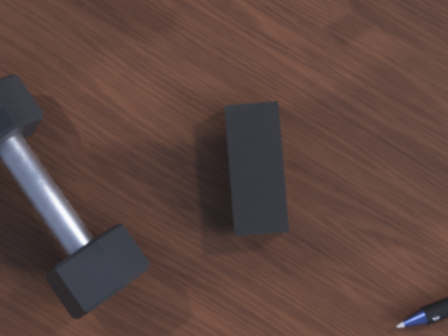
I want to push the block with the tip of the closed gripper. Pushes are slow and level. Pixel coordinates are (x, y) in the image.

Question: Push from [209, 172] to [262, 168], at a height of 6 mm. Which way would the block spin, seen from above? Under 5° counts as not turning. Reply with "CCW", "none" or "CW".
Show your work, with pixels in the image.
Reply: In the image, it goes mostly right.
The center of mass is at [256, 168].
The push's line passes through the center of mass.
Pushing right, through the center of mass, slides it with almost no turn.
Answer: none
